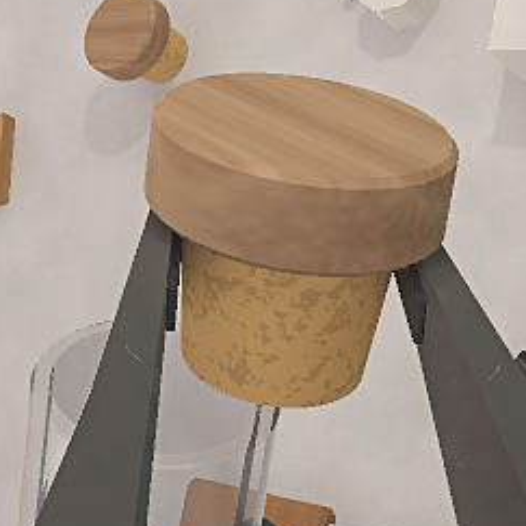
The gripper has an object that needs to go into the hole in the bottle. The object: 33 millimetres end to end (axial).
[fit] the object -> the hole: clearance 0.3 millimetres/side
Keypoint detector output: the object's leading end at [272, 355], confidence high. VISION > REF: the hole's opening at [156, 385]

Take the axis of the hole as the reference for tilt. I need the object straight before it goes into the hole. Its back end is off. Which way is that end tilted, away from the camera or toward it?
Away from the camera.
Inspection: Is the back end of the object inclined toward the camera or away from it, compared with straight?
The back end is inclined 2° away from the camera.
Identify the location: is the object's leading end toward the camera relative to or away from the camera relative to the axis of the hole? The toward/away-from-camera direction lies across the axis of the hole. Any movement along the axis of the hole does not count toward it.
away
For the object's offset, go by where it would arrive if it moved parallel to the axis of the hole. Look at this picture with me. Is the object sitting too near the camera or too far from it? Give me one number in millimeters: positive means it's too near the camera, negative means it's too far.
-1.8 mm
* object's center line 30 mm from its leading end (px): [303, 143]
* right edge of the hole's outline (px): [261, 401]
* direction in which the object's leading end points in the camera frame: [-0.12, 0.96, 0.24]
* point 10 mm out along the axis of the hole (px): [165, 318]
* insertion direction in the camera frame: [-0.13, 0.95, 0.27]
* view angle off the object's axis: 60 deg
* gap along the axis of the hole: 6.0 mm
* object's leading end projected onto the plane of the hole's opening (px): [265, 394]
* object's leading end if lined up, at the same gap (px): [162, 345]
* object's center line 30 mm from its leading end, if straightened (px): [305, 147]
